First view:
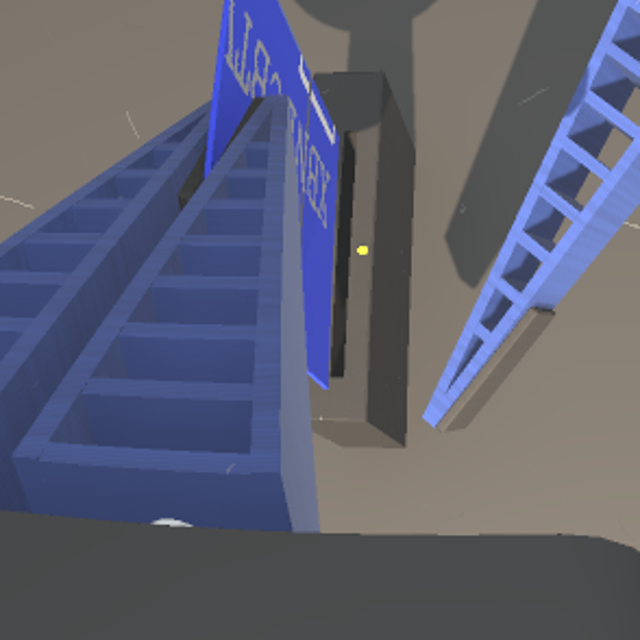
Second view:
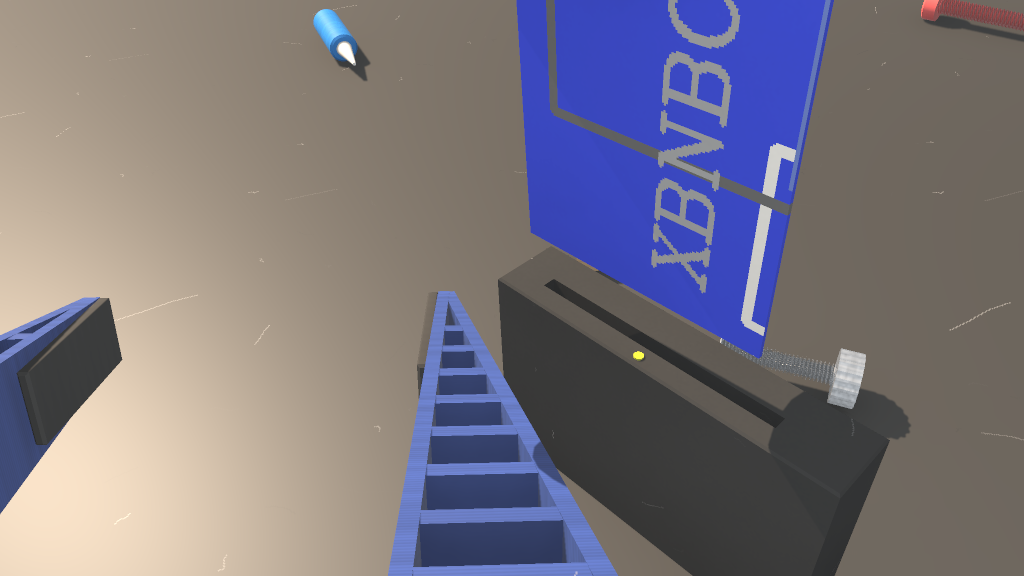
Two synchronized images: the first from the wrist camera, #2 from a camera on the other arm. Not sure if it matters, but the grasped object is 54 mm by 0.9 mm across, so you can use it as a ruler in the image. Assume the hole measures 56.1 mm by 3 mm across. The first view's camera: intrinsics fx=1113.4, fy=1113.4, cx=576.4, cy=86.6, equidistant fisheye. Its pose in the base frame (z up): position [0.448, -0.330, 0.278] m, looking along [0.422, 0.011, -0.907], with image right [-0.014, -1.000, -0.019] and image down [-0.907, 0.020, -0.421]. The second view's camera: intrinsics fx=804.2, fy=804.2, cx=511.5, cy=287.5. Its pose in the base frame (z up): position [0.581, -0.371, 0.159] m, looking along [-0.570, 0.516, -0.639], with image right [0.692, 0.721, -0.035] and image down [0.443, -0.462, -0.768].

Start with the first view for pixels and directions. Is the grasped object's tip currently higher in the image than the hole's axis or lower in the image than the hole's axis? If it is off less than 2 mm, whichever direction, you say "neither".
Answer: lower
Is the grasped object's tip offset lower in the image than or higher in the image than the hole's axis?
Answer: lower
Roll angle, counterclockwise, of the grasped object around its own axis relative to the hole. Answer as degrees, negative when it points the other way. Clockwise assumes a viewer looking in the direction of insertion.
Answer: 1
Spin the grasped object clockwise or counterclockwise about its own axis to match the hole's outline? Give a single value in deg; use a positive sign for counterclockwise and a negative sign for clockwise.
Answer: -1
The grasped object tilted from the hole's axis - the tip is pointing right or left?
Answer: left
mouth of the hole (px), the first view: (343, 250)
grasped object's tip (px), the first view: (331, 259)
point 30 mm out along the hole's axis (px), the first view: (310, 205)
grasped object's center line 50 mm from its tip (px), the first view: (275, 173)
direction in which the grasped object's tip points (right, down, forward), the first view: [-0.02, 0.42, 0.91]
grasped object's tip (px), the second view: (634, 288)
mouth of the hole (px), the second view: (652, 345)
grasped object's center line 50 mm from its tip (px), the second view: (647, 35)
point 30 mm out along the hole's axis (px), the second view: (666, 218)
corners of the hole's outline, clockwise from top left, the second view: (543, 285), (553, 278), (785, 418), (775, 428)
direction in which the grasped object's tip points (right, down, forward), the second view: [0.06, 0.75, 0.66]
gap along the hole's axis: 11.4 mm
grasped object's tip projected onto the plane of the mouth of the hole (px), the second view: (631, 333)
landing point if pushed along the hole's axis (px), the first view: (342, 273)
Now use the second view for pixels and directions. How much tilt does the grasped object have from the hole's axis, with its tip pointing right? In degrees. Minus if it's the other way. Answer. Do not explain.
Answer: 1
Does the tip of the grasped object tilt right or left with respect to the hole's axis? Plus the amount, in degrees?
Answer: right, 1°
